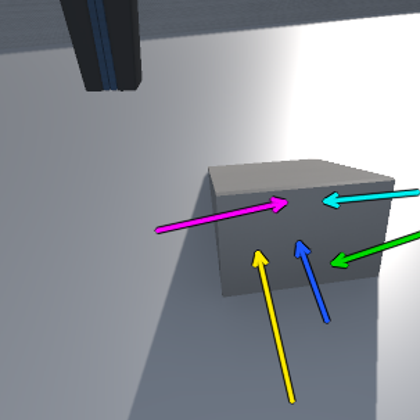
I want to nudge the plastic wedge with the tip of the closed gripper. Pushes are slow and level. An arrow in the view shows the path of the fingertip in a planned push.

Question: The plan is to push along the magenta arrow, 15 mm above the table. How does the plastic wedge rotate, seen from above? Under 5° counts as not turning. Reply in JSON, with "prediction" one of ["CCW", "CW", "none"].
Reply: {"prediction": "none"}
